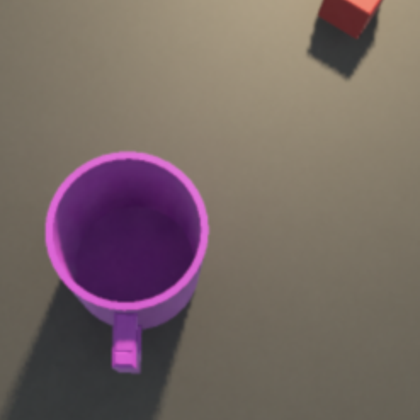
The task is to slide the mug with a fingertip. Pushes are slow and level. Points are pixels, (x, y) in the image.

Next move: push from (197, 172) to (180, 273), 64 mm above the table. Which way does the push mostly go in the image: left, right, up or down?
down

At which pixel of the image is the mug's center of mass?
(131, 261)

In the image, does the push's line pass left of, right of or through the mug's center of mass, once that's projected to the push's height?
Right of it

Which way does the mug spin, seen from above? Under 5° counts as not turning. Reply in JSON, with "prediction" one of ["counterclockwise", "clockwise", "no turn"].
{"prediction": "clockwise"}
